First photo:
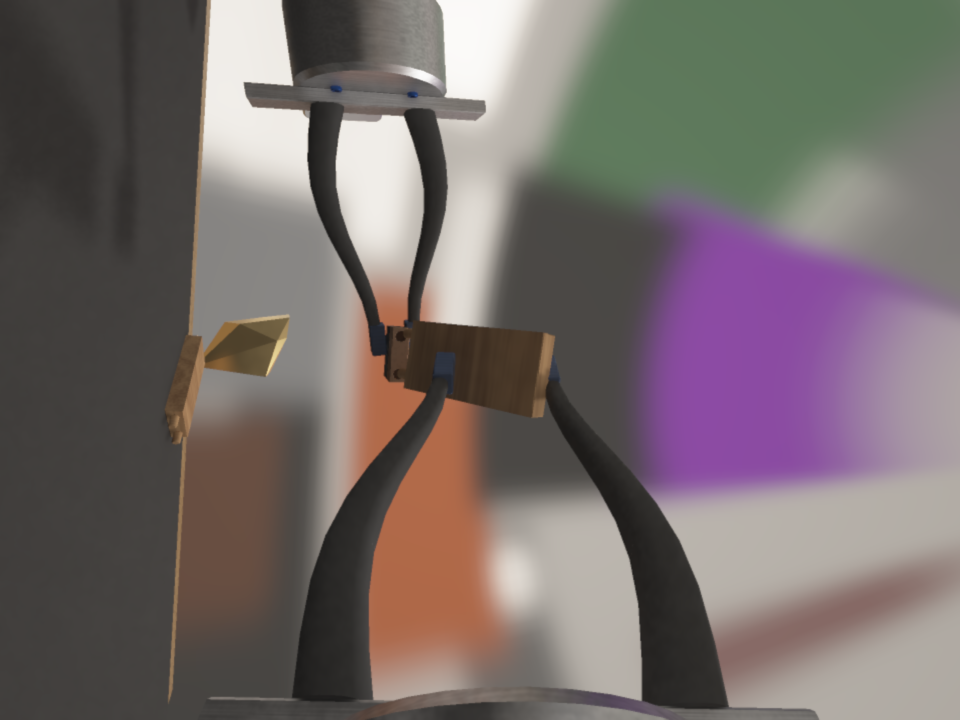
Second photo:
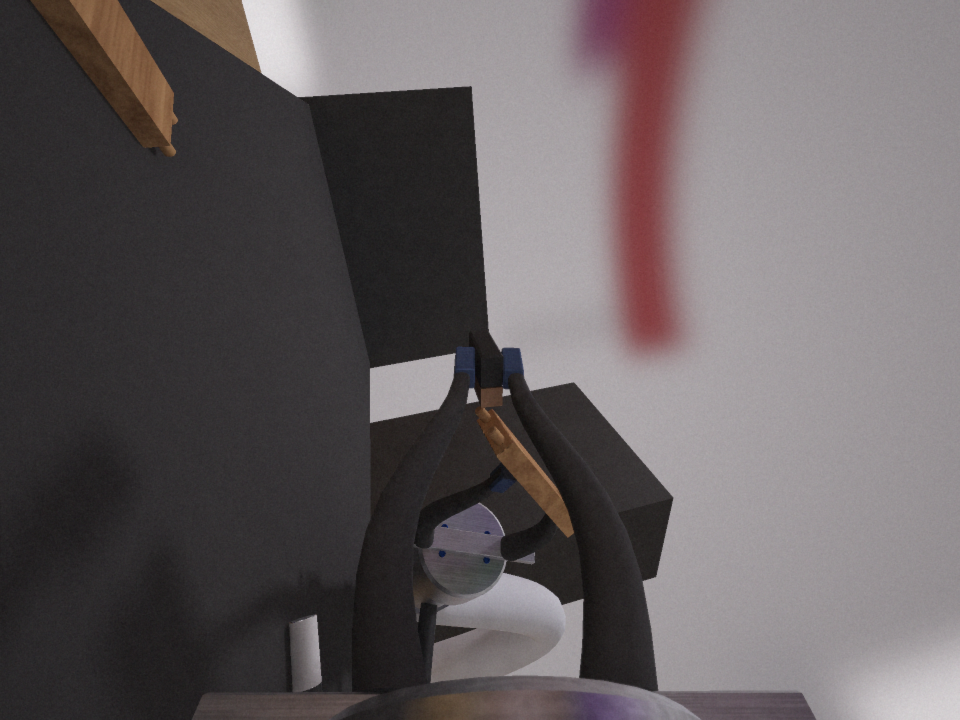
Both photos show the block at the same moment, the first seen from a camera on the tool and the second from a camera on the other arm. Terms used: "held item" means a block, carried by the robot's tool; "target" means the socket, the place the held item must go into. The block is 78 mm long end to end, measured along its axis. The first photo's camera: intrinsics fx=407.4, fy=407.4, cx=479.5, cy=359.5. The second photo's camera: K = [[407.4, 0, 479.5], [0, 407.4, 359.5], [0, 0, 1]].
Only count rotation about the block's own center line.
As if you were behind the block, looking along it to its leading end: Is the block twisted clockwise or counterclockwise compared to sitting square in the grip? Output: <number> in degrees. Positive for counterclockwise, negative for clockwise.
-11.7
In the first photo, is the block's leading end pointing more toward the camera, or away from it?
away
